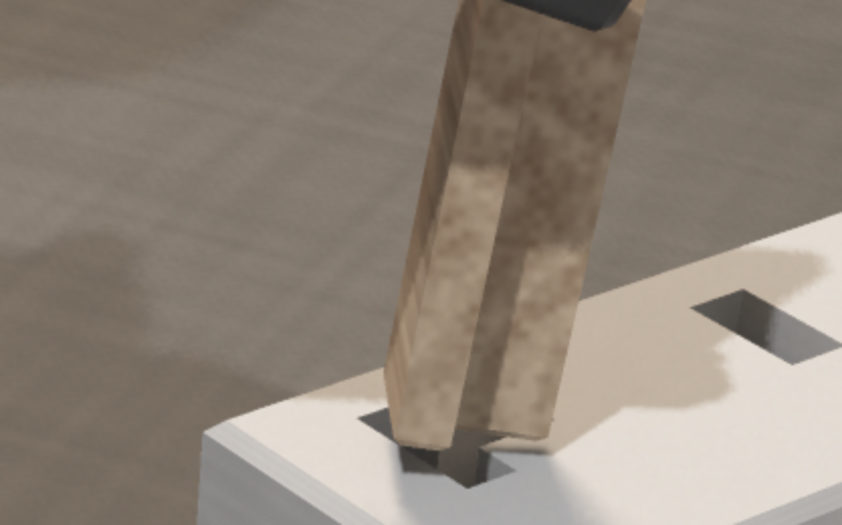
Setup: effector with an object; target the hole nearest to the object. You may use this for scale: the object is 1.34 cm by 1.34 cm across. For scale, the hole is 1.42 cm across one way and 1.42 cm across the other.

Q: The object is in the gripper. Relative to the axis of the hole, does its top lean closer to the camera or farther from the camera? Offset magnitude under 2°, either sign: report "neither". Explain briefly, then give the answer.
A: If it were straight, the object would be seen about 61° from end-on
It's seen about 67° from end-on
Its top leans 67 - 61 = 6° farther from the camera, so its tip points closer to the camera
Final answer: farther
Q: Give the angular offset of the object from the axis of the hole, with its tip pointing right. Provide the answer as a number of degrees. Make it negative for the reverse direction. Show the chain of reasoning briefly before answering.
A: Tip at (465, 425)
30 mm back along its center line: (537, 88)
If it were straight, that would be at (499, 96)
The difference has a component of 36.7 px right
At about 12.53 px/mm, that's 36.7 / 12.53 = 2.9 mm
Its top leans asin(2.9 / 30) = 6° that way, so its tip points left
Final answer: -6
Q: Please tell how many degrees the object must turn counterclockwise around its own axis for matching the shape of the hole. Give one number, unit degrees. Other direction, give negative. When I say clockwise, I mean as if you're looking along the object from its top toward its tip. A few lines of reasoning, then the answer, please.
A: Across its tip, its midline runs from (395, 415) to (534, 435)
Matched to the hole, that would run from (413, 435) to (516, 415)
So it's rolled about 38° clockwise
Final answer: 38
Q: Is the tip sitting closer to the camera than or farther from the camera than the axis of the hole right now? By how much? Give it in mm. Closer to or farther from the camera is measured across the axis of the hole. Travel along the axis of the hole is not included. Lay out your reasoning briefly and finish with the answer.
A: Tip at (465, 425), hole at (474, 430)
Gap along the axis ≈ 2.0 mm
Pushed straight in, it lands at (463, 446)
Its miss has a component of 17.0 px closer to the camera
Scale that way ≈ 5.76 px/mm
Offset = 17.0 / 5.76 = 3.0 mm
Final answer: closer, 3.0 mm
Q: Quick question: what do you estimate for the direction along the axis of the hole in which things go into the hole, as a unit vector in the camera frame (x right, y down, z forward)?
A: [-0.06, 0.85, 0.52]
